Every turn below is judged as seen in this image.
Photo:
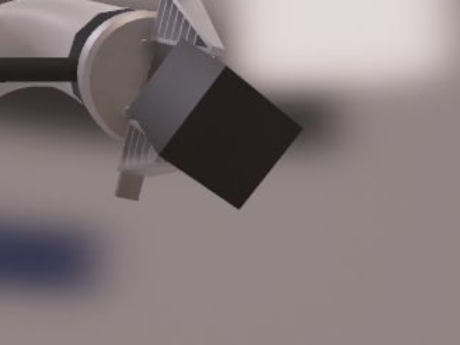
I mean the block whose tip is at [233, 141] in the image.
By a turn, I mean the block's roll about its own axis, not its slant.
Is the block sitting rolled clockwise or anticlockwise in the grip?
Clockwise
